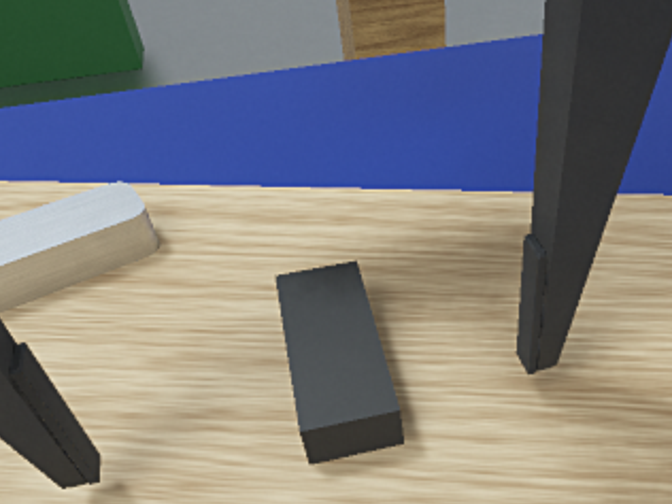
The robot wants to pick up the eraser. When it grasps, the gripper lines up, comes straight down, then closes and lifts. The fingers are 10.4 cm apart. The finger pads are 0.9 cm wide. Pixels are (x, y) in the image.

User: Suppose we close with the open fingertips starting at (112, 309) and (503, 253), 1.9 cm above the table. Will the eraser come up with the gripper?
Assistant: No
